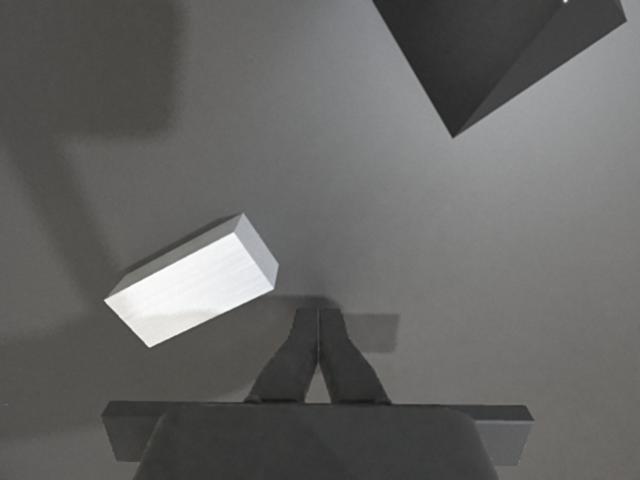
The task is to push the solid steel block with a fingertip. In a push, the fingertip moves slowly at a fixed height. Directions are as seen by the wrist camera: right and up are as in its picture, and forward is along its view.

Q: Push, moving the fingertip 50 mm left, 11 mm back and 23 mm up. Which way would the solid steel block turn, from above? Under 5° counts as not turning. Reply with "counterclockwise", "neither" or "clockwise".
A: counterclockwise
